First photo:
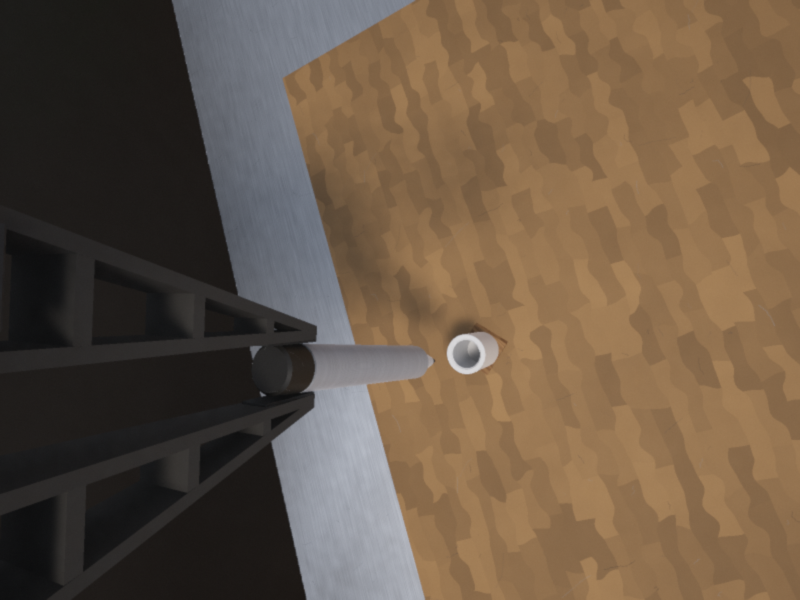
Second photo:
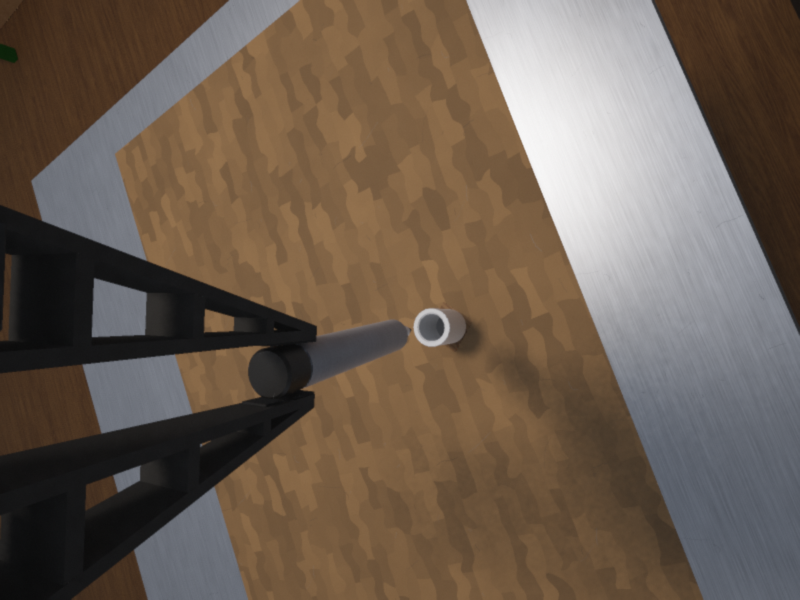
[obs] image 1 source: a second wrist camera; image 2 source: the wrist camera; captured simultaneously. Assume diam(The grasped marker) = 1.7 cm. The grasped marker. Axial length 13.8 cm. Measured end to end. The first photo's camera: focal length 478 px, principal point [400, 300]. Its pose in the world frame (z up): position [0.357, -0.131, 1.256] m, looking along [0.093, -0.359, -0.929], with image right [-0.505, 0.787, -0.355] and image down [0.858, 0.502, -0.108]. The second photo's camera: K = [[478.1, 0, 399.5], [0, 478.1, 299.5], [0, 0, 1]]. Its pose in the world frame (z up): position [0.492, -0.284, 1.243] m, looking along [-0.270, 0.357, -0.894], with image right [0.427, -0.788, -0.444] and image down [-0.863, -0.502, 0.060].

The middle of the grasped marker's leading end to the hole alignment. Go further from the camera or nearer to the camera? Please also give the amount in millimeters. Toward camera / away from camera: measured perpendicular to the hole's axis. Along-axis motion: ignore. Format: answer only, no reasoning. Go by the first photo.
Nearer, 4.3 mm

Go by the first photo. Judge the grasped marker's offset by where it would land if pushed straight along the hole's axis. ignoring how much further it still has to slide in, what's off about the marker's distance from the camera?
it's too far

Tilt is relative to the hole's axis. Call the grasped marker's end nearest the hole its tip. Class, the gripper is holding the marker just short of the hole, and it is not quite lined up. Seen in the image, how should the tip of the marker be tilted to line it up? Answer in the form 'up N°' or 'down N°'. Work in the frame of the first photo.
up 5°

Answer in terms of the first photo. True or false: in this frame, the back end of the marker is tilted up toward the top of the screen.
True

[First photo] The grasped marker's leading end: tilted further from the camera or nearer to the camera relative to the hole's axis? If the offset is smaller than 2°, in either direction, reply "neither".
neither
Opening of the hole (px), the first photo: [465, 354]
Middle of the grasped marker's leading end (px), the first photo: [434, 360]
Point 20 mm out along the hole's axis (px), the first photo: [456, 356]
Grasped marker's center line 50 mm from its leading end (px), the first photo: [394, 363]
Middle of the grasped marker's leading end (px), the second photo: [410, 329]
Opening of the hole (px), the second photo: [431, 327]
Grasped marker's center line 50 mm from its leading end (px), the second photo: [376, 340]
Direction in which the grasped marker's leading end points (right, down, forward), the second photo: [0.35, -0.05, 0.93]
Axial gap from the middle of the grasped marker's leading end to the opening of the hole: 49.8 mm
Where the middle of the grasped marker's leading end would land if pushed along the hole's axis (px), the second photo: [437, 327]
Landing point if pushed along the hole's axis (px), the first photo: [459, 353]

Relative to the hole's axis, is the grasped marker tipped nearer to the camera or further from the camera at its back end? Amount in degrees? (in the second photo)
Nearer, 2°

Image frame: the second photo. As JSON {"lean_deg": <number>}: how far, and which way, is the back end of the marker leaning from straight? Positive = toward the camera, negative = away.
{"lean_deg": 2}

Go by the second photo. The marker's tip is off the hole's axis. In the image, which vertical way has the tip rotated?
Up

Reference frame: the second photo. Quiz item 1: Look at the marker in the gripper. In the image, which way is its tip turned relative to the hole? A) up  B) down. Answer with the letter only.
A
